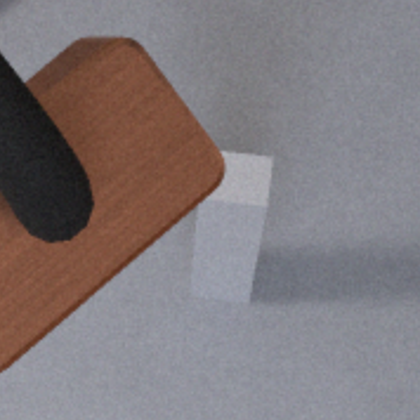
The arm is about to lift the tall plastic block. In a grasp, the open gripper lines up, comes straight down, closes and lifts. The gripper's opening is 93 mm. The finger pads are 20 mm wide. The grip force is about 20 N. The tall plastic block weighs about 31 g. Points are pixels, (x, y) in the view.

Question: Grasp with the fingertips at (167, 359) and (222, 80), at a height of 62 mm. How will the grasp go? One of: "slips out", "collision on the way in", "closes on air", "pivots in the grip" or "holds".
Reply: holds
